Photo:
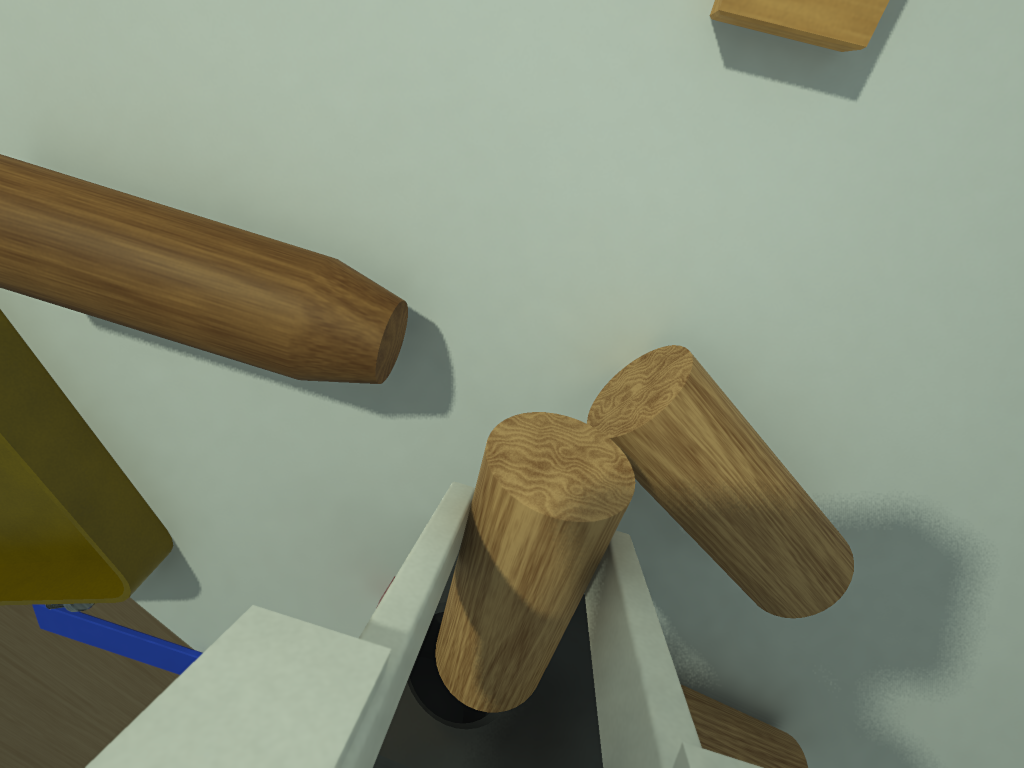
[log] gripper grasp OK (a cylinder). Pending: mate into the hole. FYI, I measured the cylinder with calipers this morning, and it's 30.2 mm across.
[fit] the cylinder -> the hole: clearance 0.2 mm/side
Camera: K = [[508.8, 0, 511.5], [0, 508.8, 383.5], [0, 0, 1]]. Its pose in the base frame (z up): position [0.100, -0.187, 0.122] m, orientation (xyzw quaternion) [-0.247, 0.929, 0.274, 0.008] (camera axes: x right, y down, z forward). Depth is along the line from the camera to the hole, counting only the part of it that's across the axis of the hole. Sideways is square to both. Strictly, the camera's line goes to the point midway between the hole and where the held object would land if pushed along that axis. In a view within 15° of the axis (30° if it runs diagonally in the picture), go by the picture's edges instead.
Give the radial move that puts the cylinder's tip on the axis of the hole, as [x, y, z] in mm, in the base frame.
[4.8, 0.0, -0.2]
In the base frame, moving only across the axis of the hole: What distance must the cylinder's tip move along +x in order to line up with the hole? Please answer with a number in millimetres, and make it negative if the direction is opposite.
+4.8
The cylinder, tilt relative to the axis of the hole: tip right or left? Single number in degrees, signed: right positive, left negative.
+12
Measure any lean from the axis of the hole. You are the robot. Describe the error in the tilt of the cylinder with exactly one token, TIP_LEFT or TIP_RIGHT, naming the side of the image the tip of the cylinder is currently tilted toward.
TIP_RIGHT
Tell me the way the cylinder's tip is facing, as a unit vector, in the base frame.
[-0.25, 0.97, -0.03]
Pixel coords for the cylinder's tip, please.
(490, 652)
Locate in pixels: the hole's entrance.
(461, 659)
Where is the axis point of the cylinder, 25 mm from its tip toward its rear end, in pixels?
(509, 600)
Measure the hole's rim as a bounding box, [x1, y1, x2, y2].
[410, 607, 508, 720]
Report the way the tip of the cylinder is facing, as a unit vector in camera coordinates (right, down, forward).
[-0.21, 0.81, 0.55]
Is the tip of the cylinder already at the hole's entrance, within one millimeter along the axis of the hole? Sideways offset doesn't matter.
No
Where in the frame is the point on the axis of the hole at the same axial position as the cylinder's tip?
(474, 644)
